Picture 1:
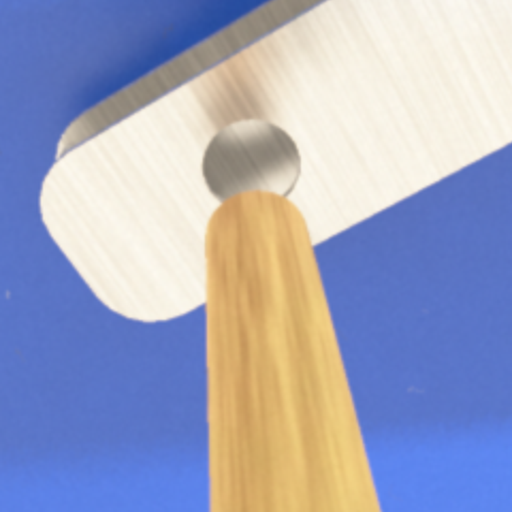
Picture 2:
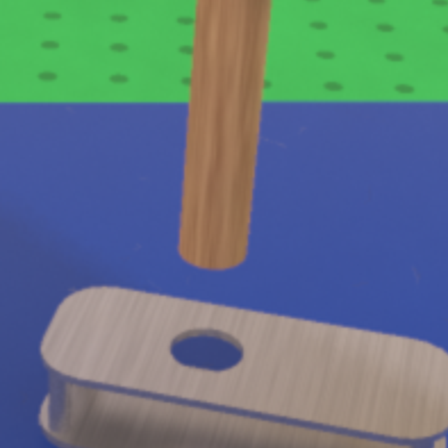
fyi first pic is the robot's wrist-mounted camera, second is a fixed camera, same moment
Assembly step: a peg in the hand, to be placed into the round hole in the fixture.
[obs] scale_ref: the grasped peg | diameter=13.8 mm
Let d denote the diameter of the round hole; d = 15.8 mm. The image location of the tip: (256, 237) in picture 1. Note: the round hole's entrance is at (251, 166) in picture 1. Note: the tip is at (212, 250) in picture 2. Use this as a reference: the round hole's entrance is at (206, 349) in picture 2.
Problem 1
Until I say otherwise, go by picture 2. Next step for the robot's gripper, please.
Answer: It's lined up and straight, so slide it straight in.
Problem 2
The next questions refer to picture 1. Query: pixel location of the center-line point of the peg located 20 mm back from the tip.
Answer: (267, 317)
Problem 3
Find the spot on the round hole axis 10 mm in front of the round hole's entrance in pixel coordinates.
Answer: (255, 192)
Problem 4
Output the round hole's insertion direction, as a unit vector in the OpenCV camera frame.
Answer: [0.00, -0.41, 0.91]
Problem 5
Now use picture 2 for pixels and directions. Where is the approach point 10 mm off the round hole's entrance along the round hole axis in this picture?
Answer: (210, 311)
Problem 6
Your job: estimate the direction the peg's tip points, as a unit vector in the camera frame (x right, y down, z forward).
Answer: [-0.03, 0.81, 0.58]
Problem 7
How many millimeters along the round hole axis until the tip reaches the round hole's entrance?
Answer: 25 mm
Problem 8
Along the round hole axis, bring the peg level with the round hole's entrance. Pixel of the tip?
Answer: (203, 348)
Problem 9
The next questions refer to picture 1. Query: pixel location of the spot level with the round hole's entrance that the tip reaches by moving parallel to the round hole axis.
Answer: (246, 167)
